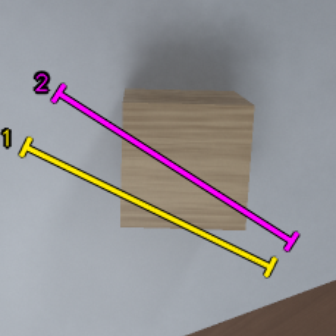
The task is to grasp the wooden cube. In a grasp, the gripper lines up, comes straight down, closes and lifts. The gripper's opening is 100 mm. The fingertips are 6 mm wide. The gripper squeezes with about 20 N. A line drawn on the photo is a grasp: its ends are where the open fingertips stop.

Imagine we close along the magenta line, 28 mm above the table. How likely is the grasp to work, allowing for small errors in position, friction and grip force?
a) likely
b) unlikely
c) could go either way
a
